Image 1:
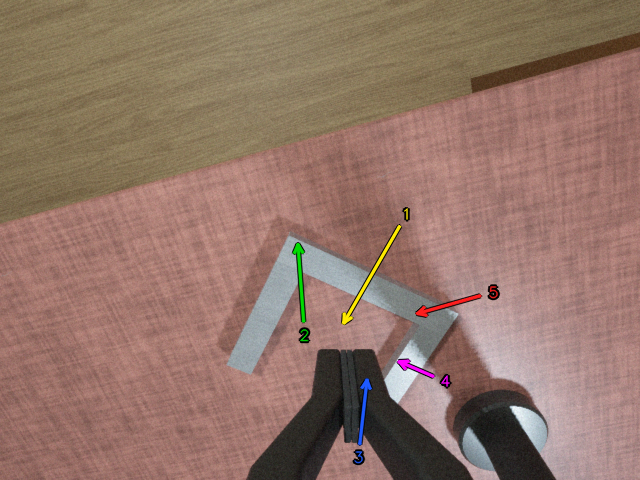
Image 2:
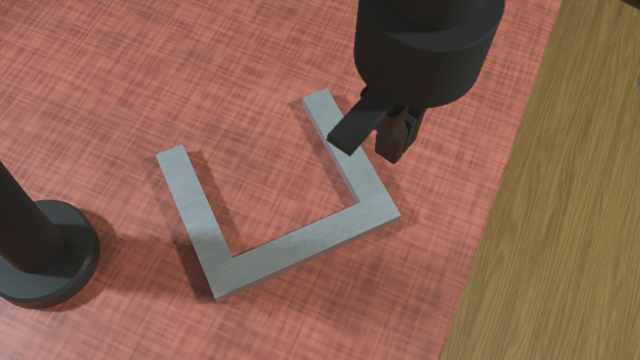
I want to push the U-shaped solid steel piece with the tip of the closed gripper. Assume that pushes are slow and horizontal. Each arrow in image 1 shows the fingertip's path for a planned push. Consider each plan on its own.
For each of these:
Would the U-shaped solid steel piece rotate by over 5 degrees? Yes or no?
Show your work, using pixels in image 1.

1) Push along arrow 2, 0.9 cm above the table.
Center of mass: (347, 321)
Path: (303, 321) to (297, 244)
Looking along the push, its line passes 4.1 cm left of the center of mass.
Pushing on the left turns it clockwise.
Answer: Yes

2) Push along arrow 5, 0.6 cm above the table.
Center of mass: (347, 321)
Path: (479, 295) to (417, 313)
Looking along the push, its line passes 1.2 cm left of the center of mass.
Pushing on the left turns it clockwise.
Answer: Yes
